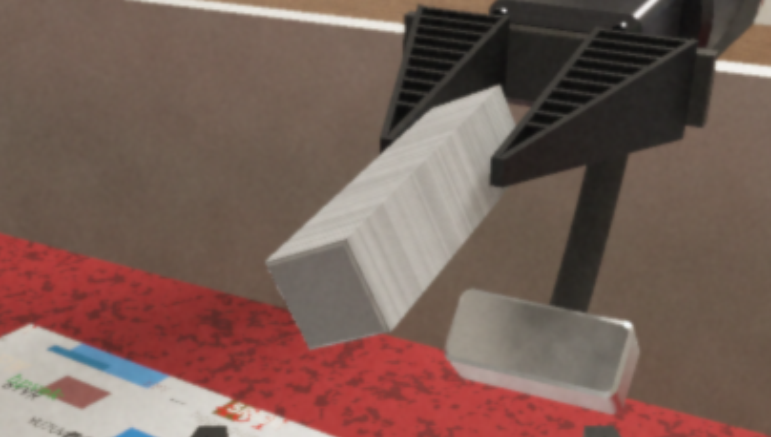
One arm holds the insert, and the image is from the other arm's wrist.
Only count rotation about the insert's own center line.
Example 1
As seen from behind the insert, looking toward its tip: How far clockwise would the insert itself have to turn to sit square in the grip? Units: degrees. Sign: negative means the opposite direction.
-25.5
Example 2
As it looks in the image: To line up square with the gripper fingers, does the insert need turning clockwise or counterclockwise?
Clockwise
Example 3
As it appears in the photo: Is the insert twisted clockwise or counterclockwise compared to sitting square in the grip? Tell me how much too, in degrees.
Counterclockwise, 25.5°
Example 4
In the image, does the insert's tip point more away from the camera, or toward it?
Toward
